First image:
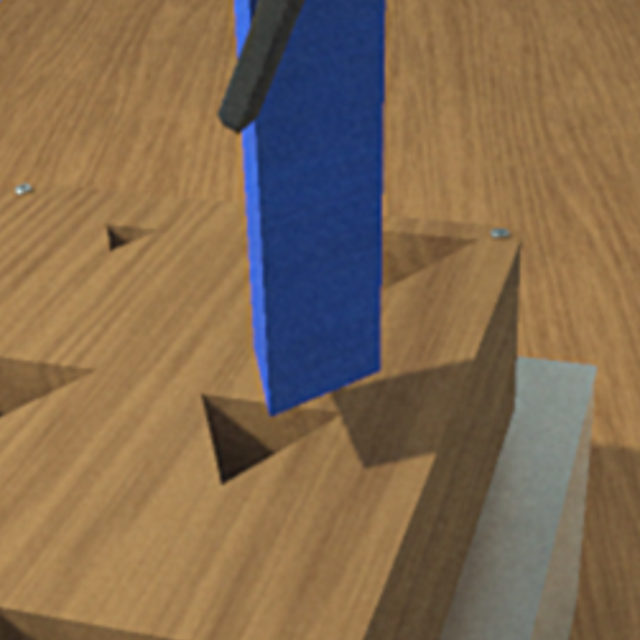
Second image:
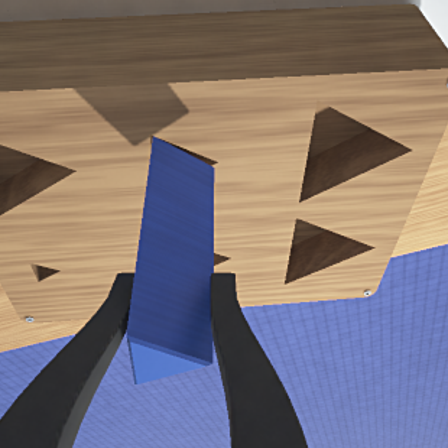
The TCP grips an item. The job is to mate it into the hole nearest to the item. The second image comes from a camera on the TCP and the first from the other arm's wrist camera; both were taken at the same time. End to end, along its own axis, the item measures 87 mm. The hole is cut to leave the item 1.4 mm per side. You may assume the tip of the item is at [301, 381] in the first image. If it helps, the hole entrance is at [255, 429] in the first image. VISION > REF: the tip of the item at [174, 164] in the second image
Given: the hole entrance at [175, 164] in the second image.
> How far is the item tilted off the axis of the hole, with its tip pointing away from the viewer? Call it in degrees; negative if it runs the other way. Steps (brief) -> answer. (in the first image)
Tip at [301, 381]
50 mm back along its center line: [293, 115]
If it were straight, that would be at [273, 124]
The difference has a component of 8.9 px away from the viewer
At about 2.4 px/mm, that's 8.9 / 2.4 = 3.7 mm
Its rear end leans asin(3.7 / 50) = 4° that way, so its tip points toward the viewer
Answer: -4
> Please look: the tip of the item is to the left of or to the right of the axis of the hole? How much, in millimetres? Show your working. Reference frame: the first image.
Tip at [301, 381], hole at [255, 429]
Gap along the axis ≈ 12.9 mm
Pushed straight in, it lands at [307, 436]
Its miss has a component of 50.7 px to the right
Scale that way ≈ 5.14 px/mm
Offset = 50.7 / 5.14 = 9.9 mm
Answer: 9.9 mm right
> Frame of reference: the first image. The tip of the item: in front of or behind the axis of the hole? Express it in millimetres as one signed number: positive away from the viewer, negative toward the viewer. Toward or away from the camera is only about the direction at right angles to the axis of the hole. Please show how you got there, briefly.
The first image: tip at [301, 381], hole at [255, 429]
The second image: tip at [174, 164], hole at [175, 164]
Let g be the gap along the axis, d the offset away from the first image's camera, and s the offset to the right in the first image
s ≈ 9.9 mm
In the first image it looks 7.6 mm out along the axis: 0.81 g + 0.59 d - 0.02 s = 7.6
In the second image it looks -0.1 mm across the axis (right is positive): -0.91 d - 0.42 s = -0.1
Solving: g = 12.9 mm, d = -4.5 mm
Answer: -4.5
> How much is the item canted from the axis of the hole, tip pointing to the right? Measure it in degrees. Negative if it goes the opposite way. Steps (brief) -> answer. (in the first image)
Tip at [301, 381]
50 mm back along its center line: [293, 115]
If it were straight, that would be at [273, 124]
The difference has a component of 21.8 px to the right
At about 6.22 px/mm, that's 21.8 / 6.22 = 3.5 mm
Its rear end leans asin(3.5 / 50) = 4° that way, so its tip points to the left
Answer: -4
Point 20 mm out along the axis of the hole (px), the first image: [243, 343]
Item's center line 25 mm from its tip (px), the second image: [171, 209]
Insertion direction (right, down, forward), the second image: [-0.10, -0.80, 0.60]
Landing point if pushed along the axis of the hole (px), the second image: [173, 143]
